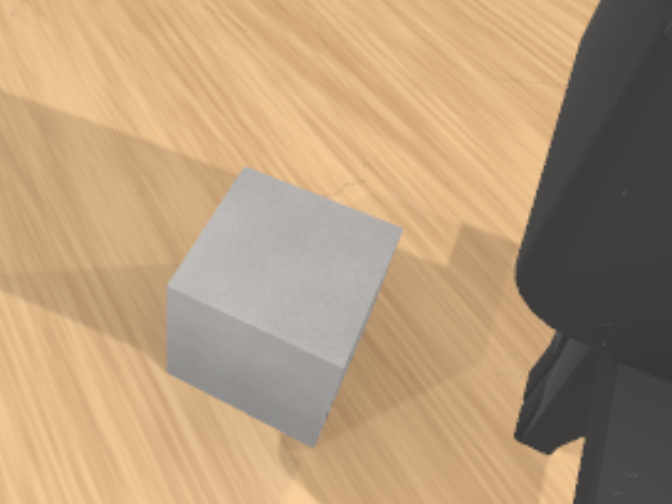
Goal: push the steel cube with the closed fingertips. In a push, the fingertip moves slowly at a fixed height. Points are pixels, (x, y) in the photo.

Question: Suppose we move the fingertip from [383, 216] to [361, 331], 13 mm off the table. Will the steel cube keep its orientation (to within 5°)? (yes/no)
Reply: no
